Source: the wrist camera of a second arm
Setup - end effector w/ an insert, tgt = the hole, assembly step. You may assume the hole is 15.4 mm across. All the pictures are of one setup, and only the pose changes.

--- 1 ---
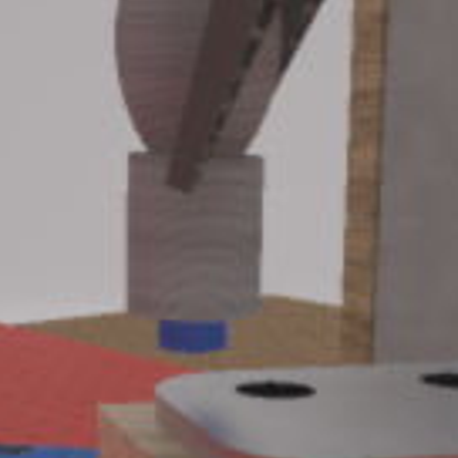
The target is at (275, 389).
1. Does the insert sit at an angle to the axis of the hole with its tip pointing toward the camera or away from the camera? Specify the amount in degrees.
0°
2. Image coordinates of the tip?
(192, 346)

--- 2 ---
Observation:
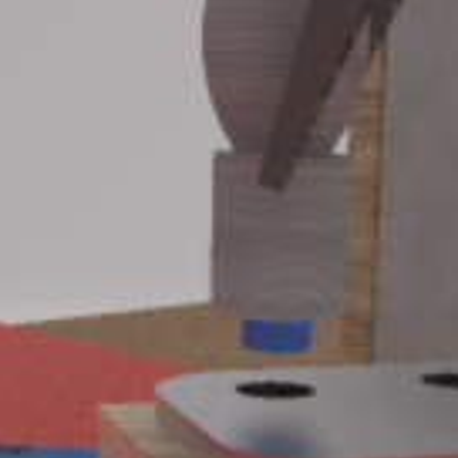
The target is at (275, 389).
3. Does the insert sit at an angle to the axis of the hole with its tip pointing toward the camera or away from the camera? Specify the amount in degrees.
0°
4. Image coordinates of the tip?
(276, 347)

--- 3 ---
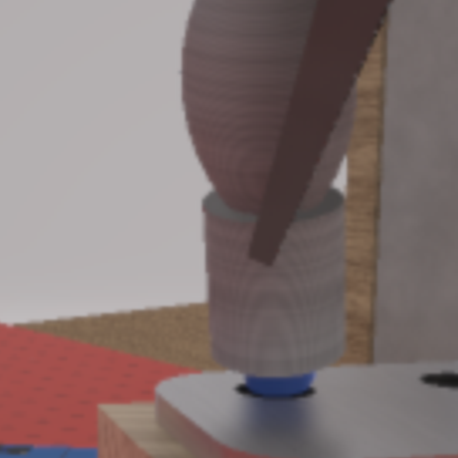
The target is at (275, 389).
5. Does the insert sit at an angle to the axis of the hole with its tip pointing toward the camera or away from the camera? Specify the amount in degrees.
away, 14°
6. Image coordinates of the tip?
(279, 381)

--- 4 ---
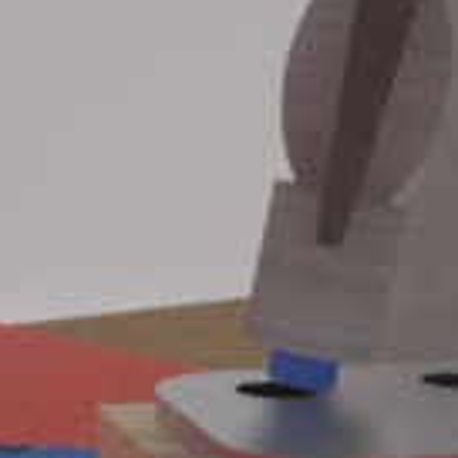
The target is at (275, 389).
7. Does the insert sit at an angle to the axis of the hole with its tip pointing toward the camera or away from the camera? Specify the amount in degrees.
toward, 2°
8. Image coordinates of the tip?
(299, 382)
